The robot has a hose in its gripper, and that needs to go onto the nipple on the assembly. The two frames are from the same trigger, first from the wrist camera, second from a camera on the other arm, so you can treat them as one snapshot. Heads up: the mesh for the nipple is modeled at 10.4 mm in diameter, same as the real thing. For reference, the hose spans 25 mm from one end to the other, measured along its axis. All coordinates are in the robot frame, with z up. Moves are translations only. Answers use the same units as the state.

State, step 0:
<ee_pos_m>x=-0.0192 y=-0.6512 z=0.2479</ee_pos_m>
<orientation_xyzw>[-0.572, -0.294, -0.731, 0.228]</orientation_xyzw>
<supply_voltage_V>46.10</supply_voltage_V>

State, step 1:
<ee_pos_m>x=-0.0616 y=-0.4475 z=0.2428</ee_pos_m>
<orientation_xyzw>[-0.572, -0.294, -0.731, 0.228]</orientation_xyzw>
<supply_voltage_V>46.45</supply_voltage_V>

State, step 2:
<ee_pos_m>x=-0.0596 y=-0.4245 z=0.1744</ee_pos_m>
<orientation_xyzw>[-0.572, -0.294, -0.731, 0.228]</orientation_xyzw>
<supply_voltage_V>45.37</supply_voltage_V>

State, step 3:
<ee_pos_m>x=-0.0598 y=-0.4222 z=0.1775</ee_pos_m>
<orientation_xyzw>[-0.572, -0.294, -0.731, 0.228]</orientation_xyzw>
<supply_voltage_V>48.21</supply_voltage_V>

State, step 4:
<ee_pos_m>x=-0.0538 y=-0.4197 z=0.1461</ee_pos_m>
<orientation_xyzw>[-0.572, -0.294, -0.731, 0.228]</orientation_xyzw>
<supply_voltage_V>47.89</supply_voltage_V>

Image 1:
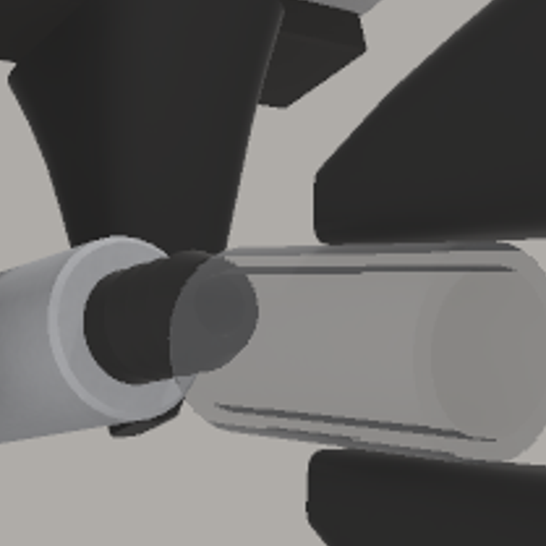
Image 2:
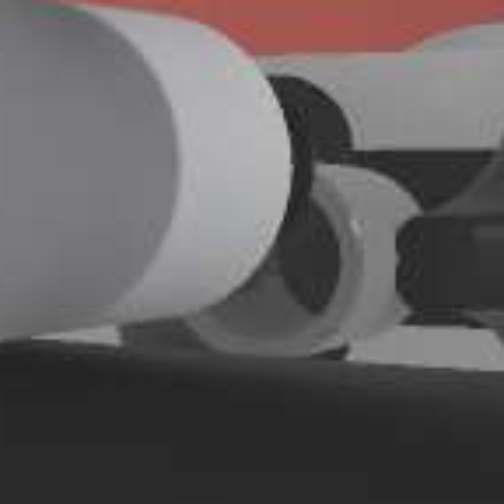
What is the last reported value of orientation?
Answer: [-0.572, -0.294, -0.731, 0.228]
